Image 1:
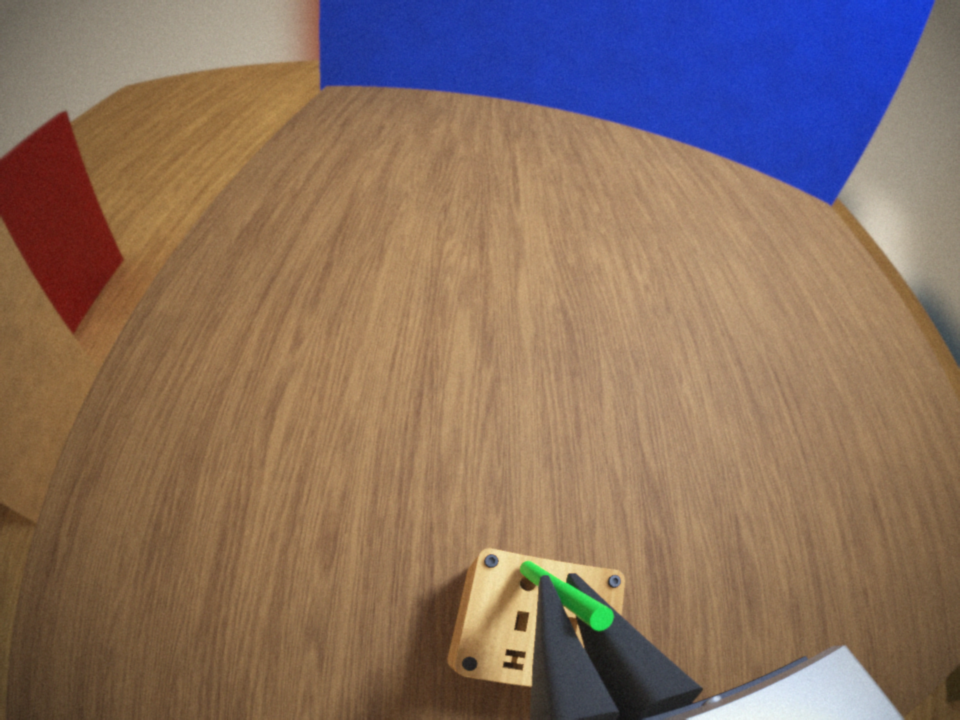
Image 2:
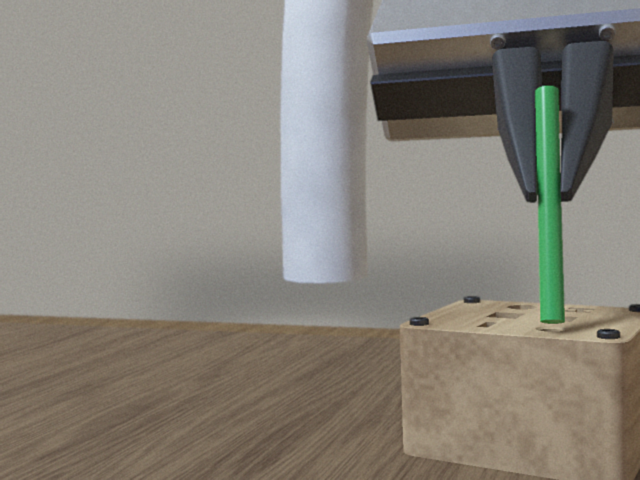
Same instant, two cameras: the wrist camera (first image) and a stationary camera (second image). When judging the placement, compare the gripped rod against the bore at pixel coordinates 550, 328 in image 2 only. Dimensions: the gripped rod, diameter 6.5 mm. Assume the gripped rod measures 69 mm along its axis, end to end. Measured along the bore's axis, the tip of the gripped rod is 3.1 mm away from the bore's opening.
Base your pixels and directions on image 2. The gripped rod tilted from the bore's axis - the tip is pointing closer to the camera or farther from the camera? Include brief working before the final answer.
If it were straight, the gripped rod would be seen about 80° from end-on
It's seen about 101° from end-on
Its tail end leans 101 - 80 = 21° farther from the camera, so its tip points closer to the camera
Answer: closer

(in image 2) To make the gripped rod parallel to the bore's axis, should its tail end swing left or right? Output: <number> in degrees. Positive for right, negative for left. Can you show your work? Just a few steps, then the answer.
Tip at (552, 321)
50 mm back along its center line: (548, 150)
If it were straight, that would be at (550, 135)
The difference has a component of 2.0 px left
At about 3.76 px/mm, that's 2.0 / 3.76 = 0.5 mm
Its tail end leans asin(0.5 / 50) = 1° that way, so its tip points right
Answer: +1

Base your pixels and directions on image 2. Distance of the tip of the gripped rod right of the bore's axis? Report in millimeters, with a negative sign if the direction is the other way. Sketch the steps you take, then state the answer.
Tip at (552, 321), bore at (550, 328)
Gap along the axis ≈ 3.1 mm
Pushed straight in, it lands at (552, 332)
Its miss has a component of 1.9 px right
Scale that way ≈ 3.79 px/mm
Offset = 1.9 / 3.79 = 0.5 mm
Answer: +0.5

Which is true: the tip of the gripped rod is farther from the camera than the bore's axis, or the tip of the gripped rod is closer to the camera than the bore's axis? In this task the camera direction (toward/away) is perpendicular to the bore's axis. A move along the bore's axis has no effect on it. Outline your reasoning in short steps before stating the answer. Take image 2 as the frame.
Image 2: tip at (552, 321), bore at (550, 328)
Image 1: tip at (527, 568), bore at (528, 583)
Let g be the gap along the axis, d the offset away from image 2's camera, and s the offset to the right in image 2
s ≈ 0.5 mm
In image 2 it looks 1.9 mm out along the axis: 0.98 g + 0.19 d = 1.9
In image 1 it looks -5.7 mm across the axis (down is positive): 0.92 d - 0.38 s = -5.7
Solving: g = 3.1 mm, d = -6.0 mm
Answer: closer
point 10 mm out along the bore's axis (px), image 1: (534, 579)
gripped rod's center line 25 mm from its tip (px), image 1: (547, 582)
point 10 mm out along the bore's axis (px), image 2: (550, 293)
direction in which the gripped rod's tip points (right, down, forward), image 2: [-0.05, 0.96, -0.28]
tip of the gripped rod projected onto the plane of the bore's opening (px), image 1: (525, 569)

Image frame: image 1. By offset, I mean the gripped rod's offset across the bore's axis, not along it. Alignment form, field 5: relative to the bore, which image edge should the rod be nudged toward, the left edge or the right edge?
Right edge

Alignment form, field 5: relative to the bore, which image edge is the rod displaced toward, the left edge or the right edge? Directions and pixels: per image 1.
Left edge

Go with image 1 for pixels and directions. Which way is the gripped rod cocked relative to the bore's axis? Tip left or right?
left
